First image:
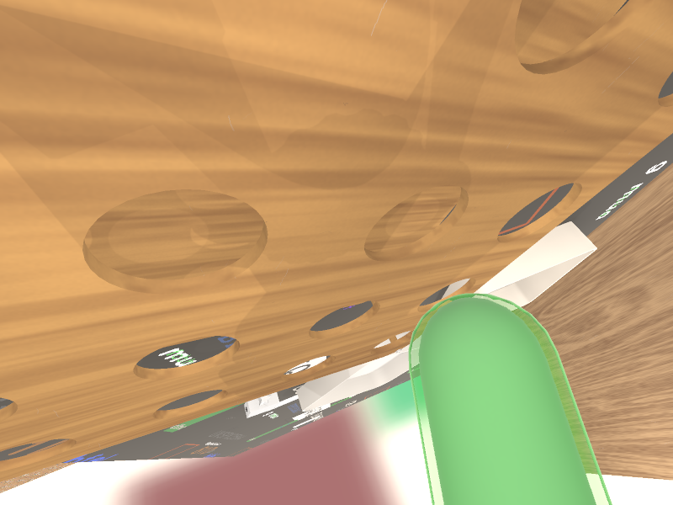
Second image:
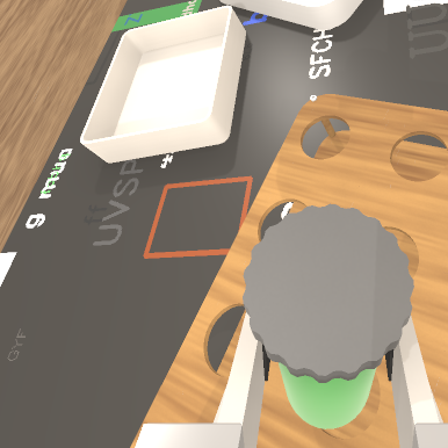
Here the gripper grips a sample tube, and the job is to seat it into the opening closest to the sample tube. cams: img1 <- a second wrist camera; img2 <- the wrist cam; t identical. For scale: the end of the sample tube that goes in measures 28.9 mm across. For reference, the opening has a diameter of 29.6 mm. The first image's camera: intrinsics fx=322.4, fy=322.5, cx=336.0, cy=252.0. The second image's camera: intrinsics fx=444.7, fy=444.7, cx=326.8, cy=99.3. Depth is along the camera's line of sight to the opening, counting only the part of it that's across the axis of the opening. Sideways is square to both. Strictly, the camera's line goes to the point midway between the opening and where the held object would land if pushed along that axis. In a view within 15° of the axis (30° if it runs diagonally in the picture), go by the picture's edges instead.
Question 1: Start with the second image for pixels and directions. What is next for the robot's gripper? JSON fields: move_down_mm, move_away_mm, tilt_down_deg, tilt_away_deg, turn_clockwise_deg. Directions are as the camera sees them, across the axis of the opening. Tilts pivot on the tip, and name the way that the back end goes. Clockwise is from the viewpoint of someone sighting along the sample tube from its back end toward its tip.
{"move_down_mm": -0.3, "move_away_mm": 0.1, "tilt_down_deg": 12, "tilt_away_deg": 14, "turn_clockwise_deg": 0}
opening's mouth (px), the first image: (416, 227)
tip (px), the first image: (461, 297)
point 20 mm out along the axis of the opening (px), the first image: (458, 293)
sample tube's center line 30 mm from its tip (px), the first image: (501, 450)
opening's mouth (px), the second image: (343, 391)
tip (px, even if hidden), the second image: (327, 386)
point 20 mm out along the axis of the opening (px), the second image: (328, 386)
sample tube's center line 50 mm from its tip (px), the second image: (327, 341)
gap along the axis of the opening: 21.1 mm
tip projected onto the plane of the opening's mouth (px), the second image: (343, 392)
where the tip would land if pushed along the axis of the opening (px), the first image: (416, 227)
